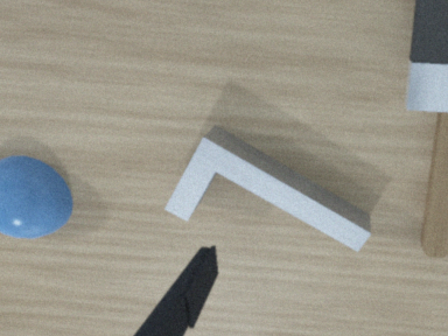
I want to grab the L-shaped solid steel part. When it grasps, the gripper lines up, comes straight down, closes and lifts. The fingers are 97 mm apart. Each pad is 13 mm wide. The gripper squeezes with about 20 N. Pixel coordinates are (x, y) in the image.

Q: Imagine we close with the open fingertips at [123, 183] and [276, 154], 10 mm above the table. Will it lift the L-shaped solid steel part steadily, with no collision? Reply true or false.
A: false
